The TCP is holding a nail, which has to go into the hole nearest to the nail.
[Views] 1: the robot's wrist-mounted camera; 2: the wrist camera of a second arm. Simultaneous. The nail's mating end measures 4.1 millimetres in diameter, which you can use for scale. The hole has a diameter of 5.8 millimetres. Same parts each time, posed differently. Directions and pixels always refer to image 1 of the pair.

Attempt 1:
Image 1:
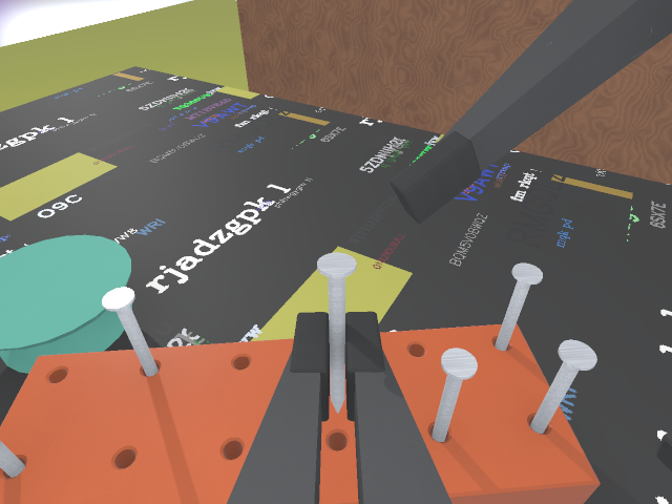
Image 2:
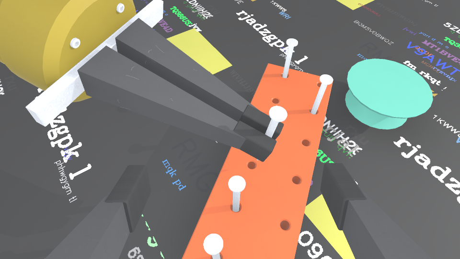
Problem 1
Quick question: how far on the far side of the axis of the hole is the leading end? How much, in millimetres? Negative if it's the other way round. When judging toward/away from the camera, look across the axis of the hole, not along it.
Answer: 3.6

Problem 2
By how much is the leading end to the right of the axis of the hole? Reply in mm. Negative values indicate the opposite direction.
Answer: 0.2

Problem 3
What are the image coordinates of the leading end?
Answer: [337, 412]

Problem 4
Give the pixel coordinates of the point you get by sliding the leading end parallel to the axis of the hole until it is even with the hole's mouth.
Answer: [338, 428]

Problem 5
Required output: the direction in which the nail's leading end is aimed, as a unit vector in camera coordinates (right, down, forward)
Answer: [0.01, 0.84, 0.54]

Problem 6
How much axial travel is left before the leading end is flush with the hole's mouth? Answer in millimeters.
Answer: 9.4 mm

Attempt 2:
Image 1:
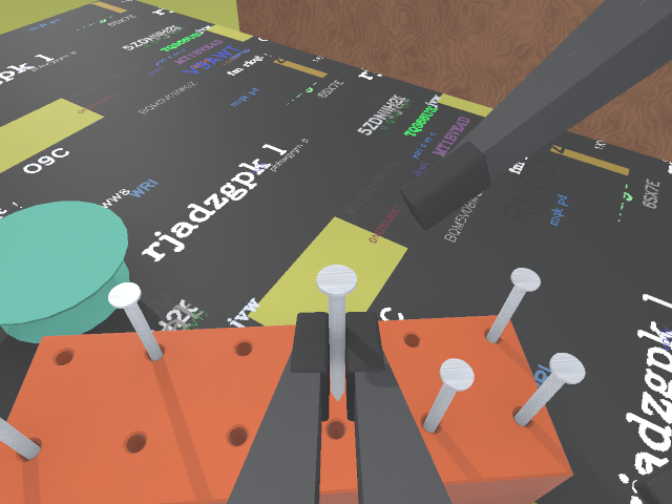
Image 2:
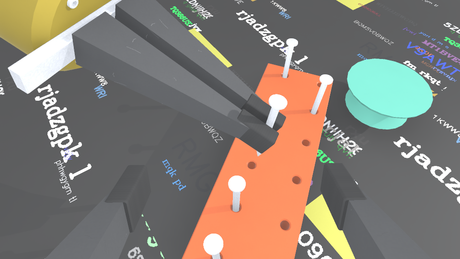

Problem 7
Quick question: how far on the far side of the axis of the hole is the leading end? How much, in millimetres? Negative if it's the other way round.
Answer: 3.3

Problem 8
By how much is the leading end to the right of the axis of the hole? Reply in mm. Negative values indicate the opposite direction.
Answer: -0.5

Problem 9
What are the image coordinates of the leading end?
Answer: [337, 400]

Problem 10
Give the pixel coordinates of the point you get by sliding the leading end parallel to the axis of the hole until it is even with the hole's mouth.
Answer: [336, 418]

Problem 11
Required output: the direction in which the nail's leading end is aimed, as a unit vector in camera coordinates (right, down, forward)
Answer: [0.01, 0.74, 0.67]

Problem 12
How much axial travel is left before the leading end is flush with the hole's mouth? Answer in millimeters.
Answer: 14.4 mm

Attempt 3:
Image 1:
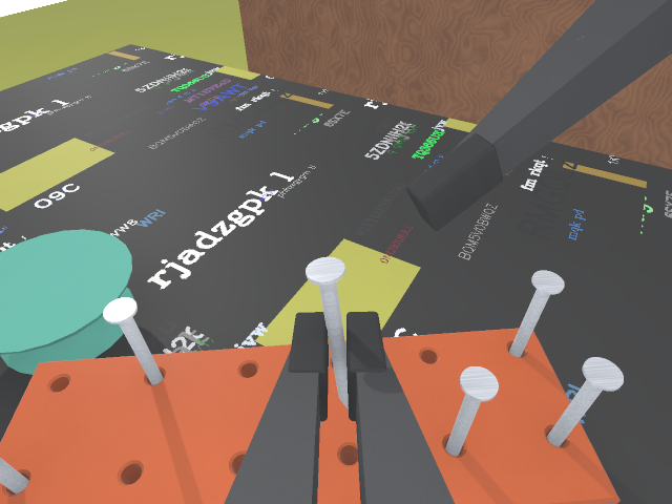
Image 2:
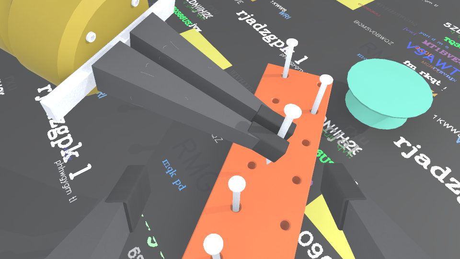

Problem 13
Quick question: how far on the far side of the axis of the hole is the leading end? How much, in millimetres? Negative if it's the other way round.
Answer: 10.0

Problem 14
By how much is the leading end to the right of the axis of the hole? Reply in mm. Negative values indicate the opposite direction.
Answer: -0.8

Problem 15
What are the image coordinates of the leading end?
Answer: [347, 407]

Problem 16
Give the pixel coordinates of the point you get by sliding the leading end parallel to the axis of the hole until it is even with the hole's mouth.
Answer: [347, 421]

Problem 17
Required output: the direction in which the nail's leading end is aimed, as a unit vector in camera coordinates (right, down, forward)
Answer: [0.11, 0.80, 0.58]

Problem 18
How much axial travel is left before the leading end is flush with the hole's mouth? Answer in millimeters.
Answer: 8.2 mm

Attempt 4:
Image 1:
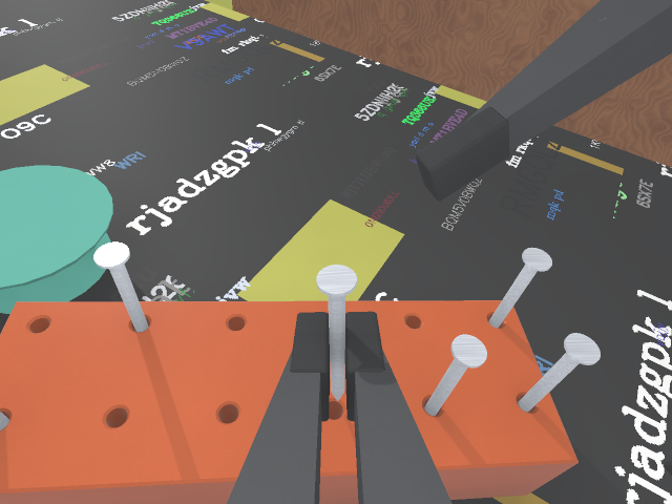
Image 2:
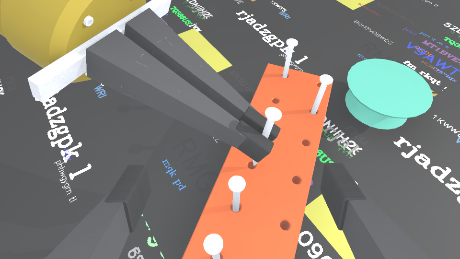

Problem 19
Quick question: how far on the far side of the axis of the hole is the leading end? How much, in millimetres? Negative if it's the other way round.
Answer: 2.1

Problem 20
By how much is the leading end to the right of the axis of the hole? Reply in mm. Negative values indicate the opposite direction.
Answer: 0.5

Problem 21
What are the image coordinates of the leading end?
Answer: [337, 400]

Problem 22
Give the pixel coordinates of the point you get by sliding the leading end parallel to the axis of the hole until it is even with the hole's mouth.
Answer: [337, 403]

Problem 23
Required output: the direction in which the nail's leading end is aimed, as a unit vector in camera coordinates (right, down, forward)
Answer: [0.01, 0.74, 0.67]

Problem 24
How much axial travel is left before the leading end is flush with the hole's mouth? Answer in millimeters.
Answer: 2.2 mm

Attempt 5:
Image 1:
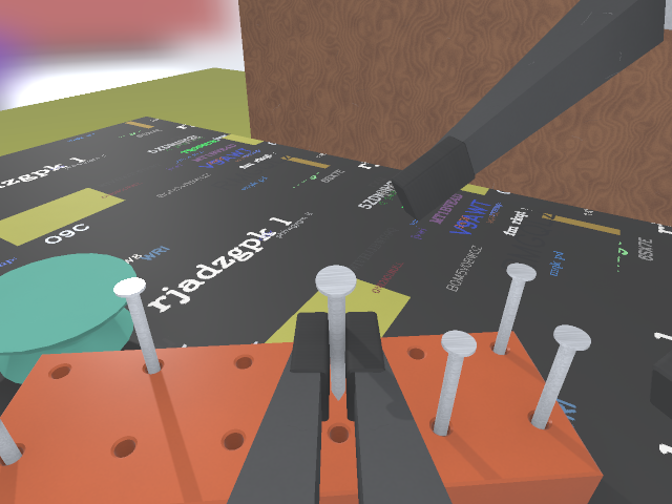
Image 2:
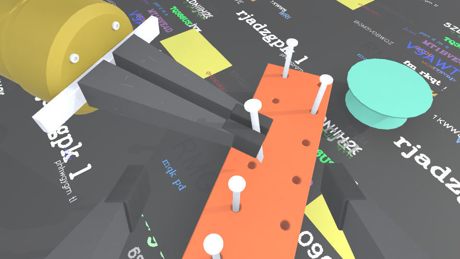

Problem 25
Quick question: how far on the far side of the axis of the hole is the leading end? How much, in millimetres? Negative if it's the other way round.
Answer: 6.0

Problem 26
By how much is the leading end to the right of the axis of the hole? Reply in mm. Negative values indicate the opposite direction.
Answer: -0.4

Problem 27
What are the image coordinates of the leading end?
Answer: [338, 399]

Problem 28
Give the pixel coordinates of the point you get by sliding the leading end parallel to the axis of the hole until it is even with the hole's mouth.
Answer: [338, 415]

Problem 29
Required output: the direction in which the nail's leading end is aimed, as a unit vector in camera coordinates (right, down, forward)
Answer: [0.01, 0.73, 0.68]

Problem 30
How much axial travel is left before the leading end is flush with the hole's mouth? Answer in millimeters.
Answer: 7.5 mm
